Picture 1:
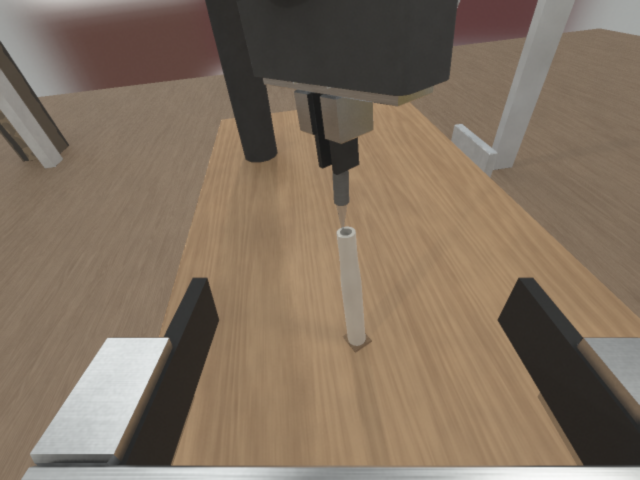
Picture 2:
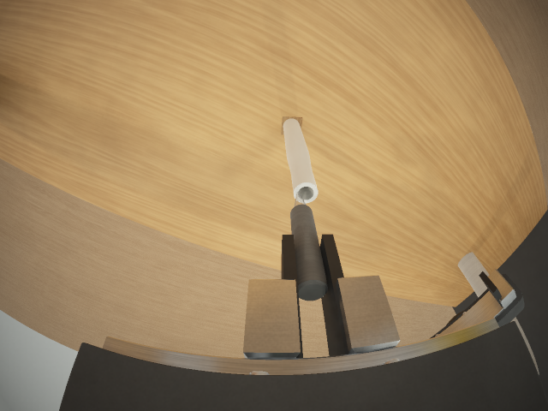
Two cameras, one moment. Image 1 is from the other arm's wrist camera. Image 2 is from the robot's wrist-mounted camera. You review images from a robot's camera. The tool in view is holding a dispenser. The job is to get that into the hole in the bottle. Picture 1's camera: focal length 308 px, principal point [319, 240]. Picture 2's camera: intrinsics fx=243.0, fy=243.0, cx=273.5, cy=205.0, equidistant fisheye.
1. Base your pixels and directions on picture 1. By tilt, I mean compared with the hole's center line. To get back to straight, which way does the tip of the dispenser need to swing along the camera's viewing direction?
Away from the camera

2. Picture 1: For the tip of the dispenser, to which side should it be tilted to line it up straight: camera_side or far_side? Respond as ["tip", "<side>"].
["tip", "far_side"]

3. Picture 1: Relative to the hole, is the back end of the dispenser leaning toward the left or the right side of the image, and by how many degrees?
Toward the right side, 3 degrees

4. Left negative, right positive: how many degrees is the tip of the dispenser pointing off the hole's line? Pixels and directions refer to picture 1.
-3°

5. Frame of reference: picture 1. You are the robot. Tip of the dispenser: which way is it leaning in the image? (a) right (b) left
b

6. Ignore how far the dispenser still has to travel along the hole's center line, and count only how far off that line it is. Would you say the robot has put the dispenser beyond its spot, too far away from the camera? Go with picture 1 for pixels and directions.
Yes

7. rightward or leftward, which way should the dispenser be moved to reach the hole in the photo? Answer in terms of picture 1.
rightward
